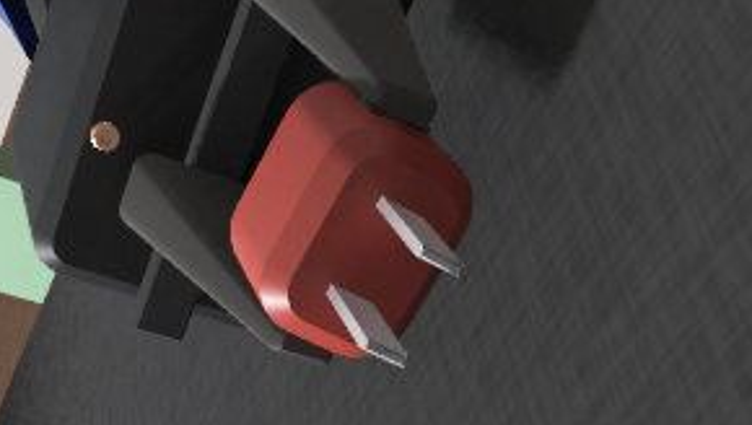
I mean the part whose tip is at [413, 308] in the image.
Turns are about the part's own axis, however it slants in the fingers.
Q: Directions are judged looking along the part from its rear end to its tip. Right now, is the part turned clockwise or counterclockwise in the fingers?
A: Counterclockwise
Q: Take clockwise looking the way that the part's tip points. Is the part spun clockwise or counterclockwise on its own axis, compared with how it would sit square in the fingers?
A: Counterclockwise
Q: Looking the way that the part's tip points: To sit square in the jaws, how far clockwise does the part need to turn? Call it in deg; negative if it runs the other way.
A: 8
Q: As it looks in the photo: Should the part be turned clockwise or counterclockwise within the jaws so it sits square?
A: Counterclockwise
